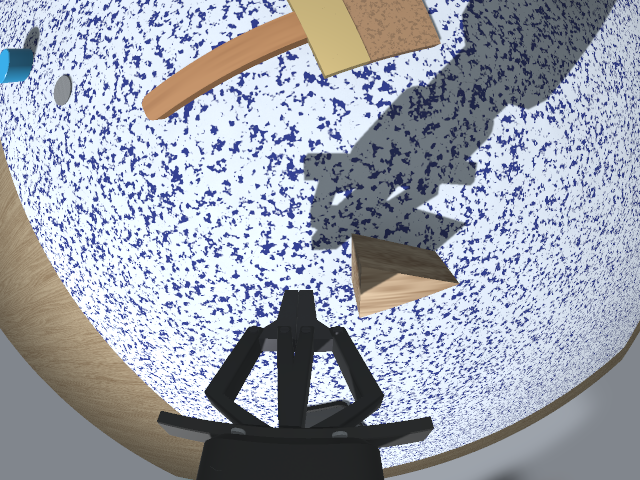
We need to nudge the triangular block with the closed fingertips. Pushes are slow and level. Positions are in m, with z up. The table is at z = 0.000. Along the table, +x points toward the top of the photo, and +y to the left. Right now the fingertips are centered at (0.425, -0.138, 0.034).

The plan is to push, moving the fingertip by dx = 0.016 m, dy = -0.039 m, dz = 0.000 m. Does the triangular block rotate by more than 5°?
Yes
